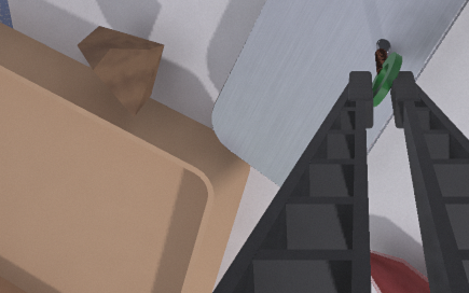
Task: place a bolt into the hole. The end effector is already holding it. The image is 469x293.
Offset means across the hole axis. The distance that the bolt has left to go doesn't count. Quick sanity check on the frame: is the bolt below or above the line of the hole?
Below

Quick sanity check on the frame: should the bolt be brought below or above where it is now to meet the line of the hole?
Above

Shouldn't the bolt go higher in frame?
Yes

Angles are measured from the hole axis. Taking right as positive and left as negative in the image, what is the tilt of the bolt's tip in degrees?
-19°

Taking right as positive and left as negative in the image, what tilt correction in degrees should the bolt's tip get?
19°

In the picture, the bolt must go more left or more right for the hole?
More right

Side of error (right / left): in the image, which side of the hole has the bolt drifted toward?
Left
